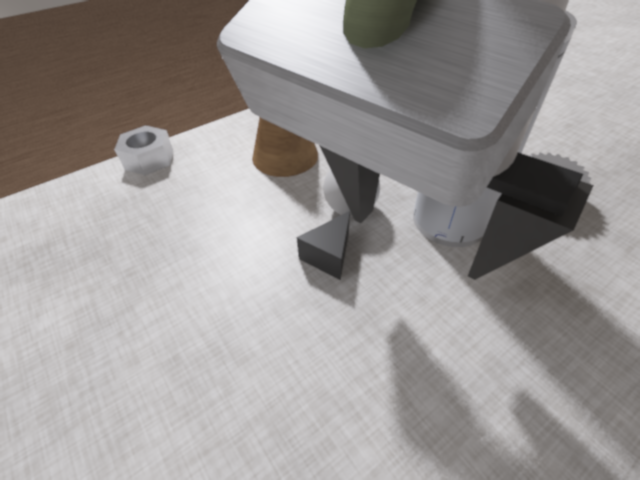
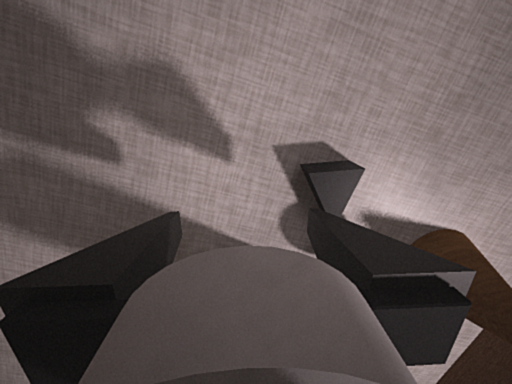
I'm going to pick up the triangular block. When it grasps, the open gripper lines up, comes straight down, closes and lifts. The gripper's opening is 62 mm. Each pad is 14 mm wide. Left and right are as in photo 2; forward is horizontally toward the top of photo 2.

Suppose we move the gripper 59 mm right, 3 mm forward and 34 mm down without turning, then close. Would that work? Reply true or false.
true
